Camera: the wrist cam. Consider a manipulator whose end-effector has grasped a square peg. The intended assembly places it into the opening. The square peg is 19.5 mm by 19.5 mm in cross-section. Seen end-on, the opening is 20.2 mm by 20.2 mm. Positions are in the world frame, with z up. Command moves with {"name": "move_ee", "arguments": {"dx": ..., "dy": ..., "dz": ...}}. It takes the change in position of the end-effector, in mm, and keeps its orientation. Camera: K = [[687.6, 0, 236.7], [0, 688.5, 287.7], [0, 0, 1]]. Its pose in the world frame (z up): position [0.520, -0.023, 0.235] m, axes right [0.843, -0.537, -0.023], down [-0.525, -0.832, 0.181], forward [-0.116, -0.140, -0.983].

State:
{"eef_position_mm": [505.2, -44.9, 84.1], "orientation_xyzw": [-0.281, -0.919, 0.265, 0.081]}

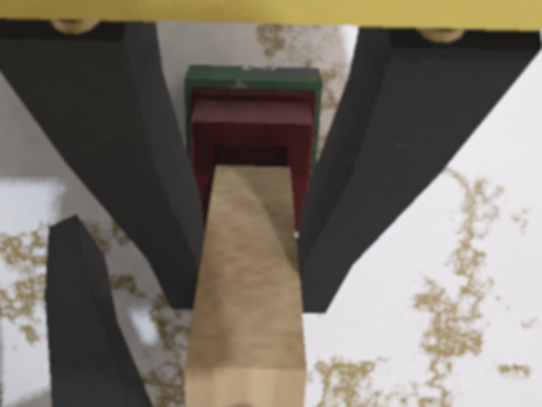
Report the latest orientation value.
[-0.281, -0.919, 0.265, 0.081]

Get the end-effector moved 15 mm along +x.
{"name": "move_ee", "arguments": {"dx": 15.0, "dy": 0.0, "dz": 0.0}}

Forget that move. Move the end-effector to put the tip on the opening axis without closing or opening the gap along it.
{"name": "move_ee", "arguments": {"dx": 0.6, "dy": 2.0, "dz": 0.8}}
